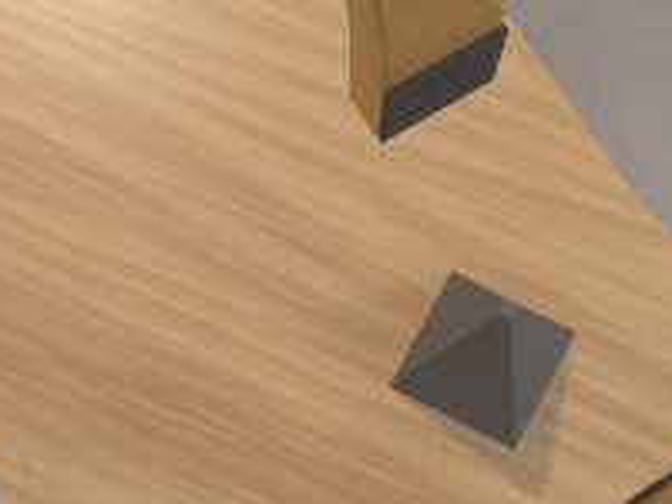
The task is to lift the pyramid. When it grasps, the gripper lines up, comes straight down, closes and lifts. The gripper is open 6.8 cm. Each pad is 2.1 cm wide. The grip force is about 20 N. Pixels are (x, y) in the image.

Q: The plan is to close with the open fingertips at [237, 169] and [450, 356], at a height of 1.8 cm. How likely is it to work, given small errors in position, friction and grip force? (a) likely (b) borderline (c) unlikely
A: c
